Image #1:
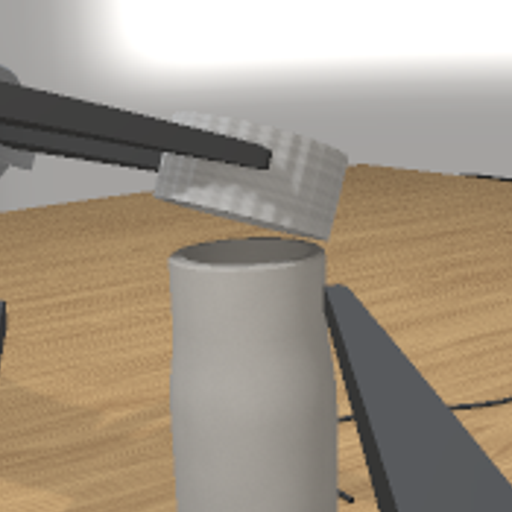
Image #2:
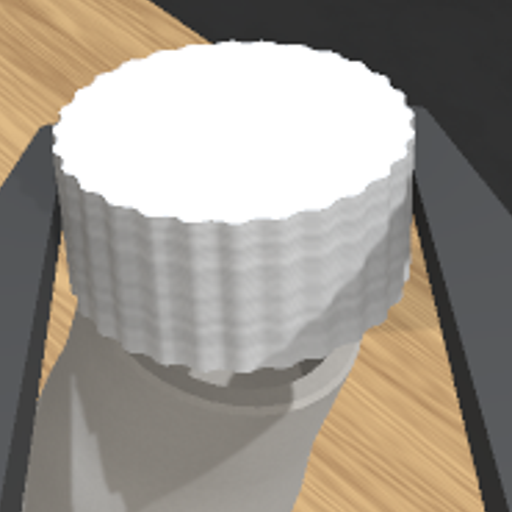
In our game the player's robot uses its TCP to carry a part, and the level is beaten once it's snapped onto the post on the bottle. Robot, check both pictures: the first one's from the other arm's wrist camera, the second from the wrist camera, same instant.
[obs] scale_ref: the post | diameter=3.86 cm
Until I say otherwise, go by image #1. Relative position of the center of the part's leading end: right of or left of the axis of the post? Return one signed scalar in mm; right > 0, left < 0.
-1.1

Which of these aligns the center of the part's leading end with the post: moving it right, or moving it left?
Right

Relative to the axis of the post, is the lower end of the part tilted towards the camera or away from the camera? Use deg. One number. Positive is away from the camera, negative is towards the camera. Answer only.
-12

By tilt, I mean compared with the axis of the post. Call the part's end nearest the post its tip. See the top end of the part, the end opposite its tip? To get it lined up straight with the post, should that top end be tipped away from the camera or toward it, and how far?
Toward the camera, 12 degrees.

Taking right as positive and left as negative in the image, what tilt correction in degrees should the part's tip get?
17°

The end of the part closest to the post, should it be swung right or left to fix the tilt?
It should be swung right.

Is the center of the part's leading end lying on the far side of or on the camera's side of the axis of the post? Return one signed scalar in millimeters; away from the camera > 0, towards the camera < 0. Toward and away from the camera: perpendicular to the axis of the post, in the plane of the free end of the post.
1.1
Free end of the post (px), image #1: (246, 251)
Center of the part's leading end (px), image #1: (240, 218)
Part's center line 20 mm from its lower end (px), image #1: (259, 139)
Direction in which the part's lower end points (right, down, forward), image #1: [-0.24, 0.97, 0.07]
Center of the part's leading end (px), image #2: (238, 260)
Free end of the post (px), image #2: (228, 292)
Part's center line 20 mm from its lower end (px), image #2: (232, 127)
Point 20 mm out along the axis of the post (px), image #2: (268, 190)
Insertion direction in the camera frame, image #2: [-0.25, 0.71, 0.66]
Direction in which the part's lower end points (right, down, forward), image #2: [0.05, 0.86, 0.51]
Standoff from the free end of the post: 8.0 mm
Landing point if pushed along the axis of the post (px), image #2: (223, 299)
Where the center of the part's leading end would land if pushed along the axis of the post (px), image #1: (242, 250)

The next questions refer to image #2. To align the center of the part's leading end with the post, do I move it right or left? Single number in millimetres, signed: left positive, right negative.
-0.2

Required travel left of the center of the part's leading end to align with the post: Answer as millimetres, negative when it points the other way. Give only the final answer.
-0.2
